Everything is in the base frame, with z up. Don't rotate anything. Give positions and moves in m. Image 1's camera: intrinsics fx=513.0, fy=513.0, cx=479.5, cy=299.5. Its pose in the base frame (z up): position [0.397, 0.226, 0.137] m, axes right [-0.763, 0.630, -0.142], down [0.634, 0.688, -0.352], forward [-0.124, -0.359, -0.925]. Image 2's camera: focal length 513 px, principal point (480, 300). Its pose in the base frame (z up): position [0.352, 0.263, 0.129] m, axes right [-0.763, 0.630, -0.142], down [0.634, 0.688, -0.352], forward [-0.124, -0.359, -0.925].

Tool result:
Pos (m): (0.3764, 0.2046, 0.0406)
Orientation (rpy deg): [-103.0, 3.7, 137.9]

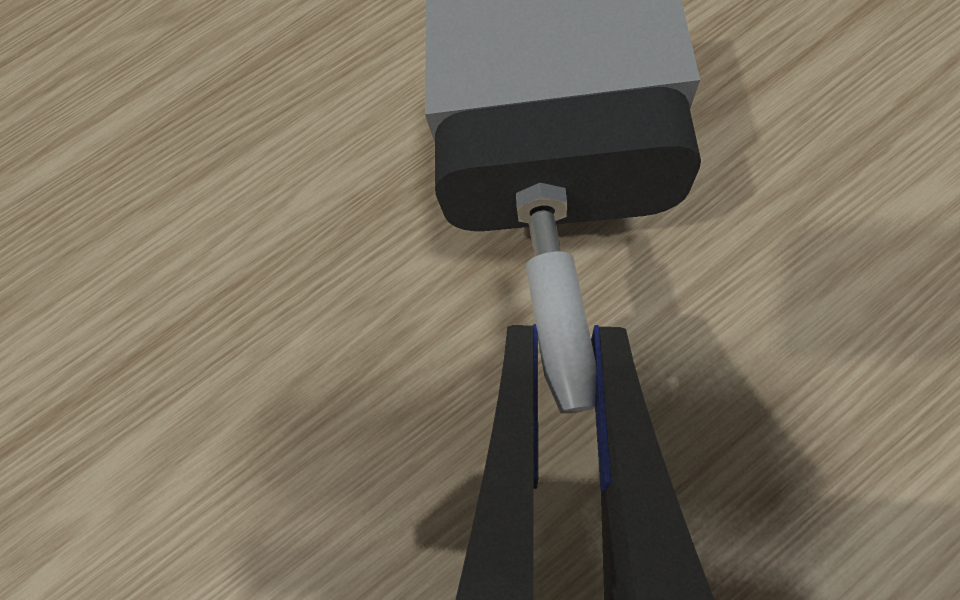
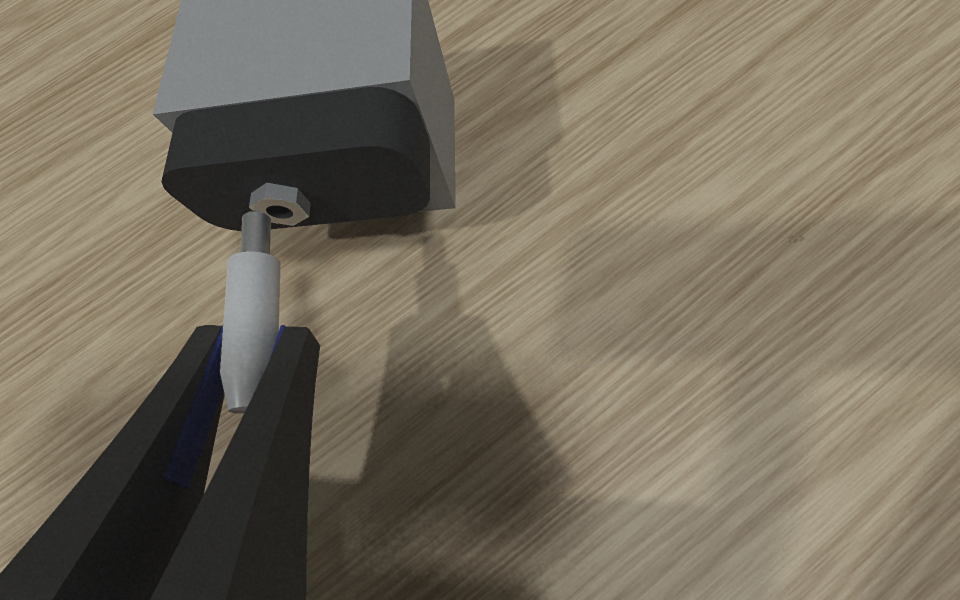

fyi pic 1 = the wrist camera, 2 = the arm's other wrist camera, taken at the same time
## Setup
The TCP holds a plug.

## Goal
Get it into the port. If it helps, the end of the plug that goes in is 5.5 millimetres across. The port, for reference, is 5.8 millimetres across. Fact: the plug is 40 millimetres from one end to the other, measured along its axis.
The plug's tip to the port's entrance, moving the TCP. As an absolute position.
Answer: (0.3729, 0.2008, 0.0332)
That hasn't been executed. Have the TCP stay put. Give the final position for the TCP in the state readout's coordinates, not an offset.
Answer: (0.3764, 0.2046, 0.0406)
